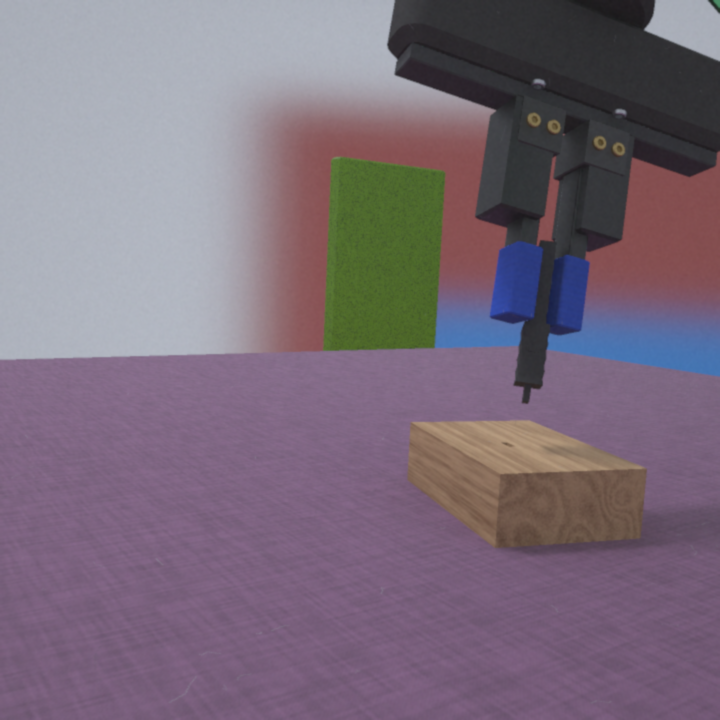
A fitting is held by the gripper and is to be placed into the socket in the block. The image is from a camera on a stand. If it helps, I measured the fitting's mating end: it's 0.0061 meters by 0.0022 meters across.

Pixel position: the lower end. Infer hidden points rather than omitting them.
(525, 402)
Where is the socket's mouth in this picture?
(508, 444)
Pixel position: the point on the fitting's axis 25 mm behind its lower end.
(535, 331)
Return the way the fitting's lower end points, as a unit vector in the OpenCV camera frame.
[-0.16, 0.97, -0.15]
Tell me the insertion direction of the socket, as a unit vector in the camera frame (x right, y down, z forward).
[-0.05, 0.99, 0.12]
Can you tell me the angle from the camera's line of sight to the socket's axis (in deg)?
77.7°
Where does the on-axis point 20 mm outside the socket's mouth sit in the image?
(512, 388)
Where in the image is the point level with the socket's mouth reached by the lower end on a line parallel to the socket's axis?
(522, 448)
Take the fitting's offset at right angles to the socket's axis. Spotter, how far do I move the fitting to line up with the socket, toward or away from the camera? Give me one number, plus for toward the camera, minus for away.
-4.0 mm
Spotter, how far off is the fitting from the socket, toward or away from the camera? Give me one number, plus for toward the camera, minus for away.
+4.0 mm
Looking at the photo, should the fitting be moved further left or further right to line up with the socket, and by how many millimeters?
Further left, 4.8 mm
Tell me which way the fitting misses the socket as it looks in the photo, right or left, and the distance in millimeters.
Right, 4.8 millimeters
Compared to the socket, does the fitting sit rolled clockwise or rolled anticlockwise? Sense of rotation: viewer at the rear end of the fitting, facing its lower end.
Clockwise
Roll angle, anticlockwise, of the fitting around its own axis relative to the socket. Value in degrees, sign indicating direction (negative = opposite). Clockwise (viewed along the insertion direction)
-25.5
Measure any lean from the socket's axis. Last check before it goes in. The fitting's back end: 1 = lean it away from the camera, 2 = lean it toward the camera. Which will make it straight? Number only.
2
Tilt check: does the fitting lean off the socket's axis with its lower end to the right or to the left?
Left
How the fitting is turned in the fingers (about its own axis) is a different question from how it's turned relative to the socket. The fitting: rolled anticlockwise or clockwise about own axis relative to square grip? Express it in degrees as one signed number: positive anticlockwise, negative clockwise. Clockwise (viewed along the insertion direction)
-26.5
